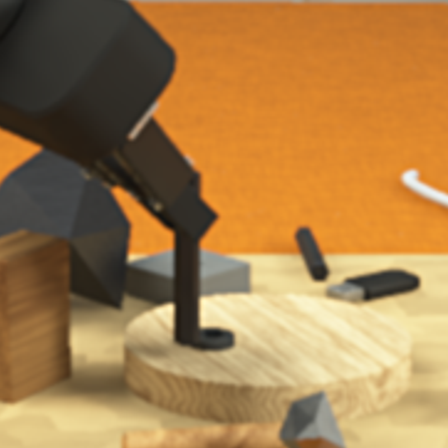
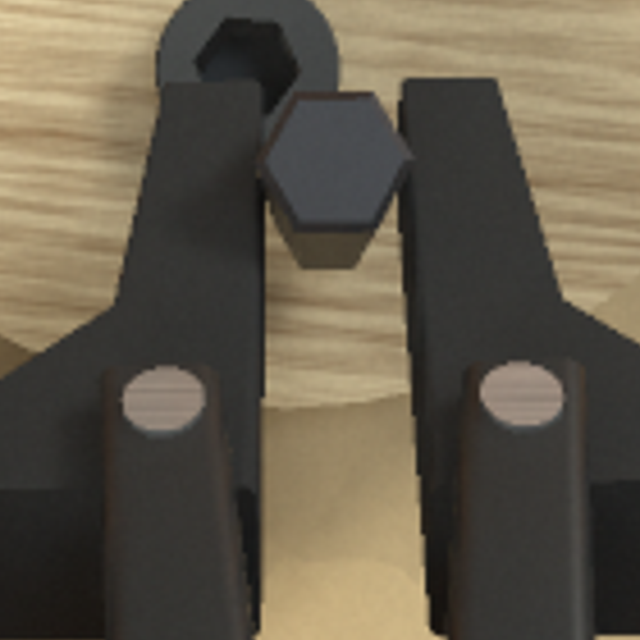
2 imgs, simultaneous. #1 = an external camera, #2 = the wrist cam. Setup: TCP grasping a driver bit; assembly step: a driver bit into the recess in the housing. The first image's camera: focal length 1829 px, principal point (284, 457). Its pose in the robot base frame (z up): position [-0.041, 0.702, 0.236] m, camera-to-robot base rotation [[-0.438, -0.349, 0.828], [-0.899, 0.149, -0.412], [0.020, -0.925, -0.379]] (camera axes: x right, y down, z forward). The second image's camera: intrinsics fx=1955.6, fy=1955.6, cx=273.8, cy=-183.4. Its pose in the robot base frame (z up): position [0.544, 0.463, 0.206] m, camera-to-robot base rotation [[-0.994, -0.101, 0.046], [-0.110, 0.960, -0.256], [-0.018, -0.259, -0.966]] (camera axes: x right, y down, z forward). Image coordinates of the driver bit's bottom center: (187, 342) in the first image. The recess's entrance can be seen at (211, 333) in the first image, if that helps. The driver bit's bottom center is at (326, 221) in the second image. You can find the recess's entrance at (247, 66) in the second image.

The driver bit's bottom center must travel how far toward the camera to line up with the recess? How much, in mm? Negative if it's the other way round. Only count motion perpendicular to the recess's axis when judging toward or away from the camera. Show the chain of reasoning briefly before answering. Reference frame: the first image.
Bottom at (187, 342), recess at (211, 333)
Gap along the axis ≈ 1.2 mm
Pushed straight in, it lands at (187, 345)
Its miss has a component of 11.9 px toward the camera
Scale that way ≈ 0.86 px/mm
Offset = 11.9 / 0.86 = 13.8 mm
=> -13.8
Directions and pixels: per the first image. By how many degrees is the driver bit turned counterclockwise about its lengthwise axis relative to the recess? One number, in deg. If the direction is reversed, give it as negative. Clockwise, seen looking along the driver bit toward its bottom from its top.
7
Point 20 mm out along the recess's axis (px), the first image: (211, 282)
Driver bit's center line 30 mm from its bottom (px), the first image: (187, 263)
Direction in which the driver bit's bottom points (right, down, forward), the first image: [-0.02, 0.93, 0.38]
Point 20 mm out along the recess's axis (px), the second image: (240, 34)
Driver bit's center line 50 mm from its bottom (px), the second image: (332, 178)
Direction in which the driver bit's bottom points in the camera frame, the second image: [0.02, 0.26, 0.97]
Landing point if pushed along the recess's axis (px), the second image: (326, 222)
